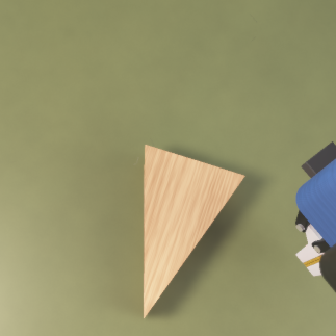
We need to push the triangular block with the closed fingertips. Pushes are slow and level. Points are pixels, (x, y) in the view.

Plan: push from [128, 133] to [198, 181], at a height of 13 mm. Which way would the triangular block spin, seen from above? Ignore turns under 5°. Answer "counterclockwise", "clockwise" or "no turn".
clockwise
